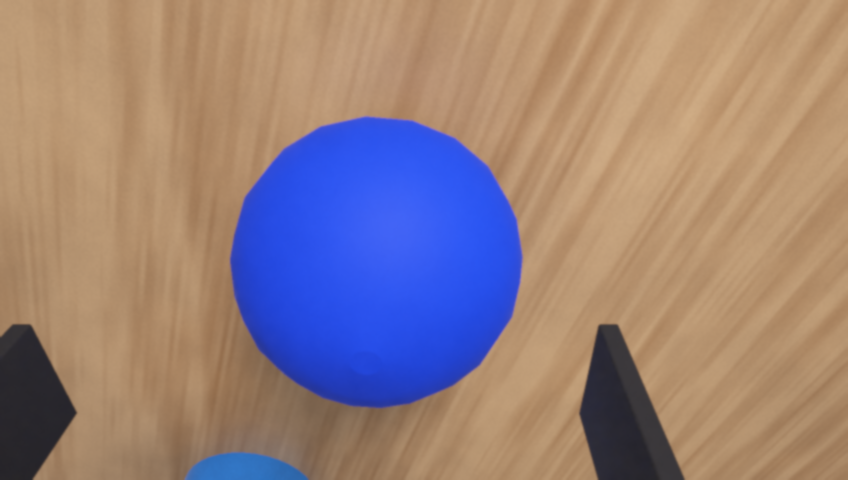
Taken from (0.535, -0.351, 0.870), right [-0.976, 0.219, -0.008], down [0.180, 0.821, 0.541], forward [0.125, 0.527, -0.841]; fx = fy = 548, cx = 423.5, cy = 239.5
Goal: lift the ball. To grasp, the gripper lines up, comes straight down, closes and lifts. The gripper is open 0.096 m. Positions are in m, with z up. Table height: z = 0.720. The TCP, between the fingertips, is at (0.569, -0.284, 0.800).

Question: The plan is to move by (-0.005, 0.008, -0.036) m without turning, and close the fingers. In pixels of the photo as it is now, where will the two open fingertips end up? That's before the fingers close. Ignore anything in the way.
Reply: (177, 282) and (574, 281)

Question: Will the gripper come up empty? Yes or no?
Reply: No

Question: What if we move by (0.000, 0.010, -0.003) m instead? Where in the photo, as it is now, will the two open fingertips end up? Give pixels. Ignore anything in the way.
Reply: (95, 393) and (586, 394)

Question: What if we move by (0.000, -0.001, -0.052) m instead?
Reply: (169, 219) and (538, 218)
